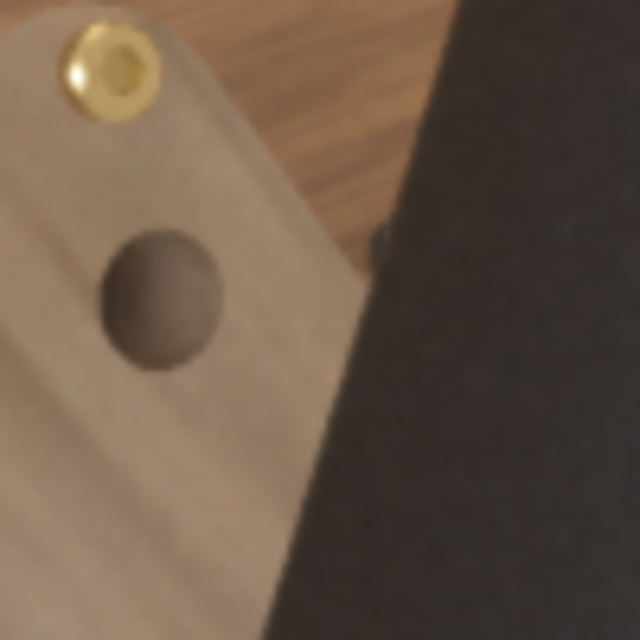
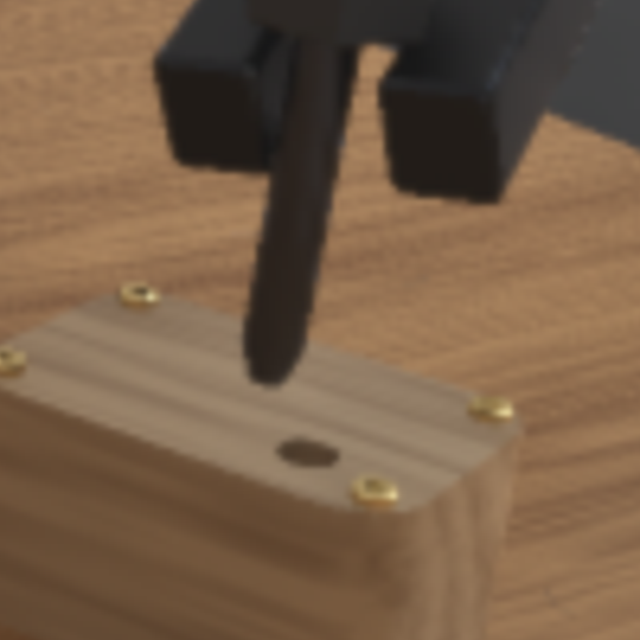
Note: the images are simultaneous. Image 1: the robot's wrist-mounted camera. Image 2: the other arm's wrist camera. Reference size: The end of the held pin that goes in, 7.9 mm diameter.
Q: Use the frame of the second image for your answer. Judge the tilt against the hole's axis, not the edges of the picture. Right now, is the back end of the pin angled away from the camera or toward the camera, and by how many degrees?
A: Toward the camera, 2.0 degrees

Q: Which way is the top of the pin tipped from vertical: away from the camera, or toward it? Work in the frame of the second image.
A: toward

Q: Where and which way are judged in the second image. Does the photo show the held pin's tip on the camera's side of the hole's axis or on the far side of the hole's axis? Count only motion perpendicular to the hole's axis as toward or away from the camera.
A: camera's side
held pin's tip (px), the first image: [401, 258]
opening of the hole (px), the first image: [162, 299]
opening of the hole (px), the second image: [307, 453]
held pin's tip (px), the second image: [266, 377]
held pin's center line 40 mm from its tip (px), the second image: [323, 70]
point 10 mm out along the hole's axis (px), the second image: [316, 381]
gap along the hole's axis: 12 mm
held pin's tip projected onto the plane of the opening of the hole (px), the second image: [257, 463]
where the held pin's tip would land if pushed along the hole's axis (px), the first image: [271, 261]

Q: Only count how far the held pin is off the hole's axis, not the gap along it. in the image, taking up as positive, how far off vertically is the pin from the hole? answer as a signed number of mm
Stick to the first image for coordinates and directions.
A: +2 mm

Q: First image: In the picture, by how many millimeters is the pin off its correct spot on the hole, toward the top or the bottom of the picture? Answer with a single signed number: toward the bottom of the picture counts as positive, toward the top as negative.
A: -2 mm
